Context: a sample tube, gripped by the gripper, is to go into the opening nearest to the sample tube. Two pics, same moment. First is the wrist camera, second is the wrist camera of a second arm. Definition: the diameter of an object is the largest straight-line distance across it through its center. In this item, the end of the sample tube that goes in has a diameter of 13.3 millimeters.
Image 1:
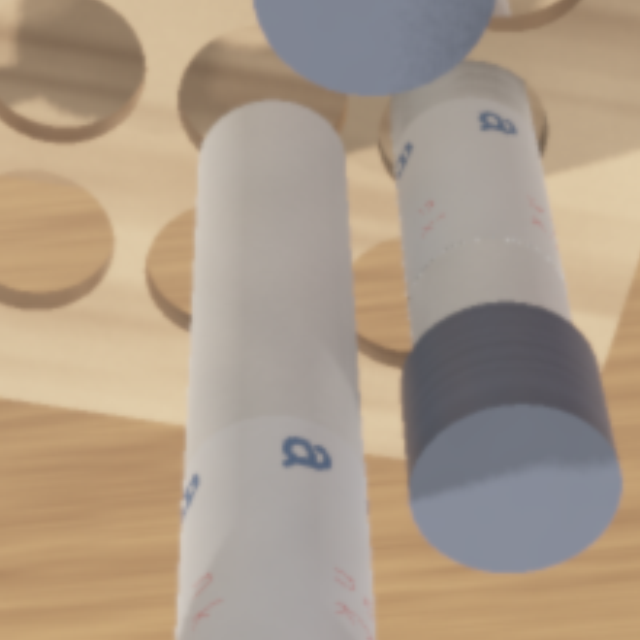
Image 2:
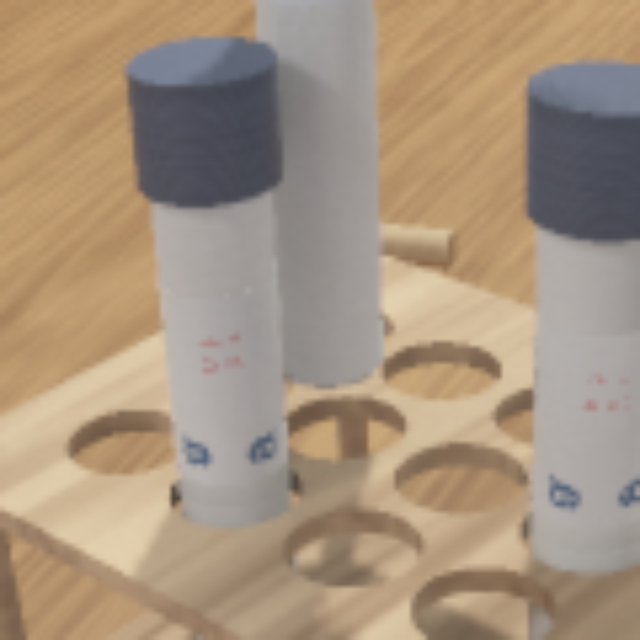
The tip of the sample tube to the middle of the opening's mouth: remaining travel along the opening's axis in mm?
9 mm
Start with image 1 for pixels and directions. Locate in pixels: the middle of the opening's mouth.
[263, 102]
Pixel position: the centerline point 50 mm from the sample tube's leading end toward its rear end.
[275, 502]
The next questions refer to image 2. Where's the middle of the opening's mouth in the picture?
[343, 427]
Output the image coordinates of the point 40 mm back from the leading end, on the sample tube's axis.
[316, 59]
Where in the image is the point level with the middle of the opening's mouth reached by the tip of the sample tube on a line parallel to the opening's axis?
[333, 428]
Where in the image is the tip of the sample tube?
[330, 365]
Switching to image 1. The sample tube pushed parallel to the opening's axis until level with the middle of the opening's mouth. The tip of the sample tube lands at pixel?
[271, 112]
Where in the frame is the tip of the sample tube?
[272, 160]
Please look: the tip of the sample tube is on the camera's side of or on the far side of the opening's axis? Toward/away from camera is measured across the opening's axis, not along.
far side
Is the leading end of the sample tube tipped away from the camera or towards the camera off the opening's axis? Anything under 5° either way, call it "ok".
ok
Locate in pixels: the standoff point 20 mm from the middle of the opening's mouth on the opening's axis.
[263, 212]
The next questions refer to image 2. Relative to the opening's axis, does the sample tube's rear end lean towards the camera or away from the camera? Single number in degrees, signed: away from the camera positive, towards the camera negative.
0
